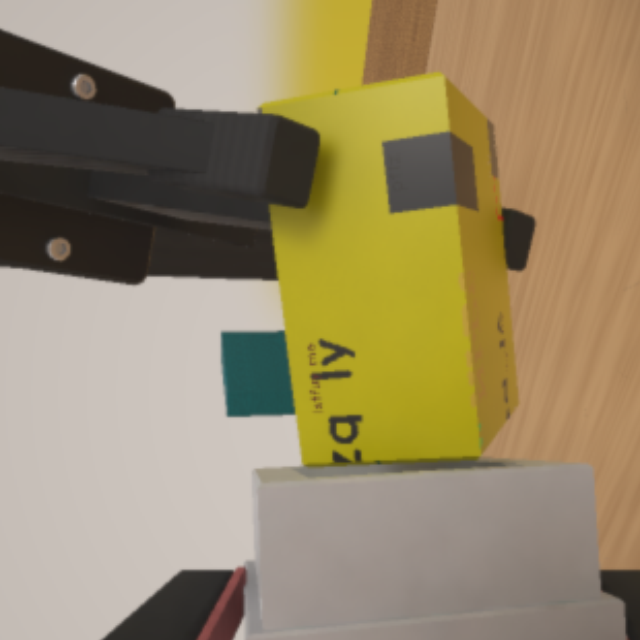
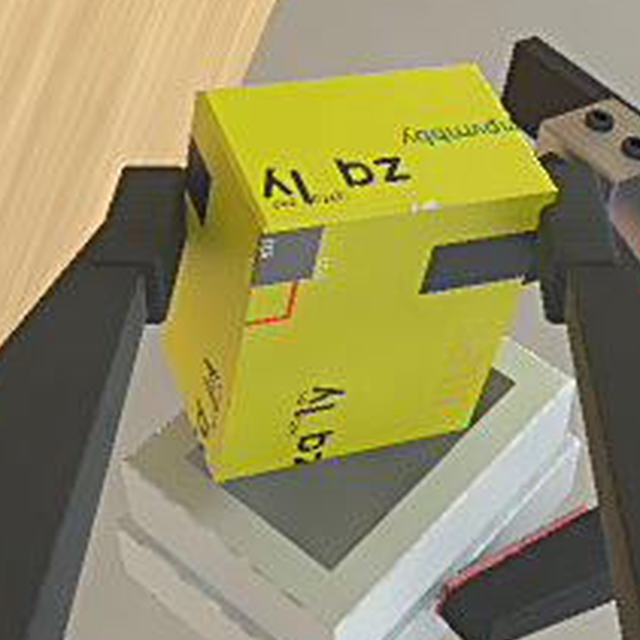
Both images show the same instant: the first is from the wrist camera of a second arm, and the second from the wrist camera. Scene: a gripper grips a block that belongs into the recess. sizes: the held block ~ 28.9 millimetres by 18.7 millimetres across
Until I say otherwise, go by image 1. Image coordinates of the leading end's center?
(424, 435)
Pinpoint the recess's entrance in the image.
(391, 466)
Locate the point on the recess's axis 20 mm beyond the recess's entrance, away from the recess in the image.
(382, 292)
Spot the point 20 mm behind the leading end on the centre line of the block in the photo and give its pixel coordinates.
(405, 263)
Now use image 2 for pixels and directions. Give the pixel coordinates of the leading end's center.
(313, 389)
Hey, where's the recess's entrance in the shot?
(353, 419)
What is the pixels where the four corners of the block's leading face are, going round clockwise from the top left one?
(166, 350), (397, 309), (459, 427), (216, 480)
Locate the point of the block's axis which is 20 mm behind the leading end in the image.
(346, 261)
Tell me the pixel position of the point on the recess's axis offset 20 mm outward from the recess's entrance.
(353, 304)
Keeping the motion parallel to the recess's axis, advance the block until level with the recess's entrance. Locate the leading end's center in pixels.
(314, 406)
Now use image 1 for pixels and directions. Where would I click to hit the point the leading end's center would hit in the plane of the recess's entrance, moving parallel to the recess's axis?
(425, 463)
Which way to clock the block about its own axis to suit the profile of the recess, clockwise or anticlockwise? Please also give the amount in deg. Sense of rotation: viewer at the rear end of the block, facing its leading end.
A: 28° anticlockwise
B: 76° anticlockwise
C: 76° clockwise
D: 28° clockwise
A
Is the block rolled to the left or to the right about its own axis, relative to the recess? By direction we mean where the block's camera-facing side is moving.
left
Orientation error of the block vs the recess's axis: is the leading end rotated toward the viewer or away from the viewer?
away
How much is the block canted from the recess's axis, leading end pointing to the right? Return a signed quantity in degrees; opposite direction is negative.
3
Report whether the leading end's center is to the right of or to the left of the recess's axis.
right
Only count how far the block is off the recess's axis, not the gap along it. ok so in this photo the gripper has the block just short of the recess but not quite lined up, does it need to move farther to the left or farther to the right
farther to the left
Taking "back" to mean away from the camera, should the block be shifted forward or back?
forward
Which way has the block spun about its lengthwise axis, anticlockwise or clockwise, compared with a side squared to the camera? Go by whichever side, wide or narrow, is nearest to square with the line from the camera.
clockwise
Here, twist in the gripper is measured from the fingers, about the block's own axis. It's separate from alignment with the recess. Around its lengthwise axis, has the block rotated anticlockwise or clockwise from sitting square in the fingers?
anticlockwise
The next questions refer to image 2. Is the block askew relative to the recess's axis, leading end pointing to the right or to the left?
left
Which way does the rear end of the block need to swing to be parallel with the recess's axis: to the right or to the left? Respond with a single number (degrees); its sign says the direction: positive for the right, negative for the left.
-11
